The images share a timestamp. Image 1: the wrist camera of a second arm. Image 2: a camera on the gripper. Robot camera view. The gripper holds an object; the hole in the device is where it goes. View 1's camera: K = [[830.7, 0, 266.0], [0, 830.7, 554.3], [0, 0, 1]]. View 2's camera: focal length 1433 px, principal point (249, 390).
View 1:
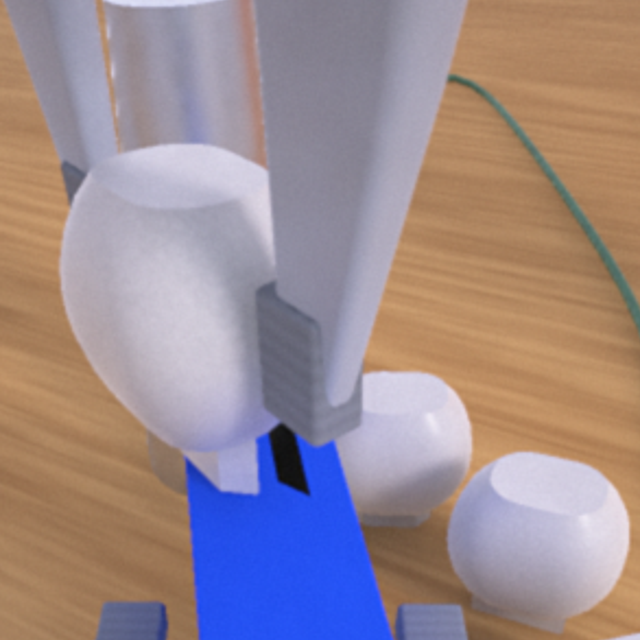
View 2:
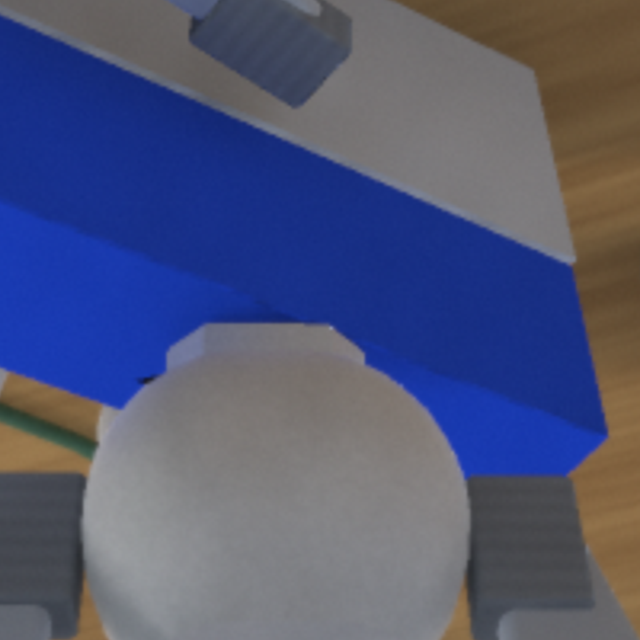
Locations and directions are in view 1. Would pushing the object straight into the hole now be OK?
Not yet. Swing the object's back end 3 deg toward the viewer, pivoting on its leading end. Roll it 26 deg clockwise, as seen from its back end. Shift the object 11 mm to the right and 2 mm away from the viewer. Then guide it straight in.
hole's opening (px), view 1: (285, 451)
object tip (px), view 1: (209, 464)
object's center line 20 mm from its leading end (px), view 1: (196, 339)
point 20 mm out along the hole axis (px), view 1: (279, 330)
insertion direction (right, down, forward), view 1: [0.05, 0.71, 0.70]
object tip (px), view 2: (266, 335)
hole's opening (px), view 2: (230, 401)
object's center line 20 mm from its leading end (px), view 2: (273, 485)
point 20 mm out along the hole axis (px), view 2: (227, 543)
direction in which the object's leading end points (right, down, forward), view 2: [-0.02, -0.76, 0.65]
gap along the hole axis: 1 mm
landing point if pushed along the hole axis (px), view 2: (266, 332)
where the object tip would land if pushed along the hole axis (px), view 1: (209, 467)
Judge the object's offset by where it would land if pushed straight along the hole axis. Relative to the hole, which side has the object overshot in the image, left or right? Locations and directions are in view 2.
Right
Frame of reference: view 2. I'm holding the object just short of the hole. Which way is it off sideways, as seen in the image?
Right.
